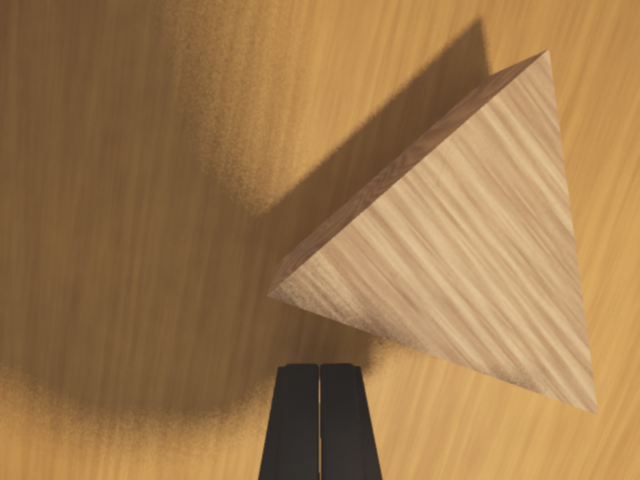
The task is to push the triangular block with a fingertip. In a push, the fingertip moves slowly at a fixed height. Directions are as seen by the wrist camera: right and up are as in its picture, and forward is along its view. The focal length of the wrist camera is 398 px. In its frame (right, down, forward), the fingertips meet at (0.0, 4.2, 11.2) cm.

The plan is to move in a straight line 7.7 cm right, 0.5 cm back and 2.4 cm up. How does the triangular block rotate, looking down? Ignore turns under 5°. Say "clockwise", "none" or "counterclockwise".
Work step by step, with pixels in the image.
The push goes from (319, 387) to (603, 305).
In the image, it goes mostly right.
The center of mass is at (450, 250).
The push's line passes below the center of mass.
Pushing right, below the center of mass, turns it counterclockwise.
Answer: counterclockwise
